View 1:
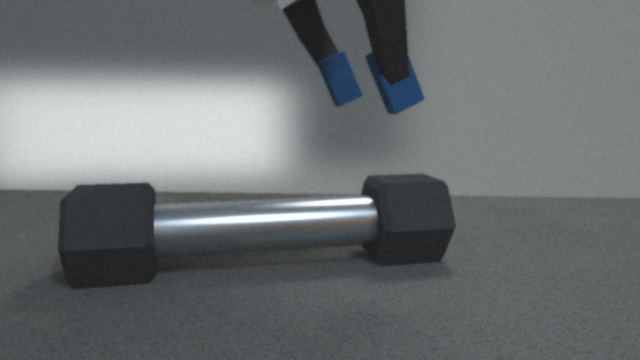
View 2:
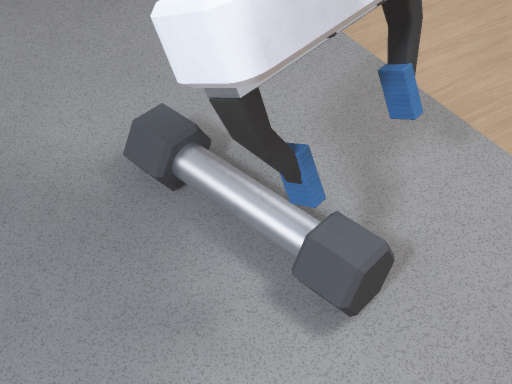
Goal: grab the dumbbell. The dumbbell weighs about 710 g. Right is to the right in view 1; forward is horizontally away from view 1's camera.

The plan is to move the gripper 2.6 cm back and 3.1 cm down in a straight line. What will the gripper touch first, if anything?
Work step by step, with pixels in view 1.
Path of the gripper's tip: (373, 103) to (376, 172)
Height above the table: 7.6 cm to 4.4 cm
Nothing is in the way.
Answer: Nothing
